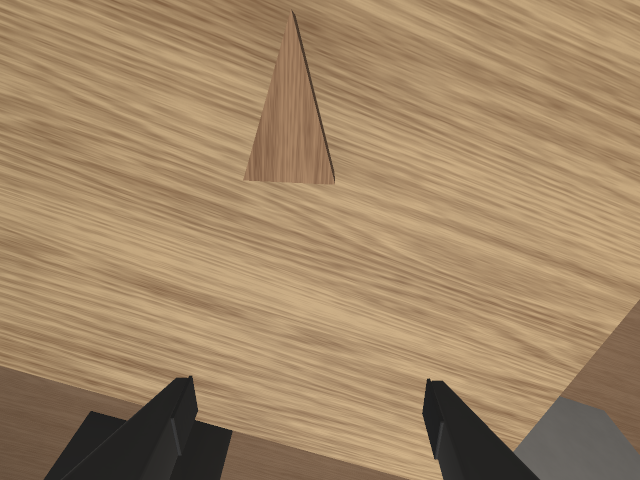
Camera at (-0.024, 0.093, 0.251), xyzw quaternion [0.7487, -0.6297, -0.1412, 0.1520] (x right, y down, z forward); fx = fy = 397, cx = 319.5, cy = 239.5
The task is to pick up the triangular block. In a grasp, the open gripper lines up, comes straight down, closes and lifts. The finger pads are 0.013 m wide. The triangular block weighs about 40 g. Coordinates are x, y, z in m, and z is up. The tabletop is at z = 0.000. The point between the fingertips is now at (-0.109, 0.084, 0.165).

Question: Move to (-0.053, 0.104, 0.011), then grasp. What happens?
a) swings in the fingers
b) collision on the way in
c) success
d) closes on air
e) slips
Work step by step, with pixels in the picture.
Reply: Open fingertips: (245, 115) and (357, 115)
Their height above the table: 0.011 m
Way in: clear.
The fingers overlap it by 0.018 m from their tips.
Width at the pads: 0.035 m
Once gripped, the pads press on it about 15° from head-on.
Weight: about 40 g
Center of mass: (291, 127), 0.006 m horizontally from the middle of where it's gripped
The pads can hold that.
Answer: c
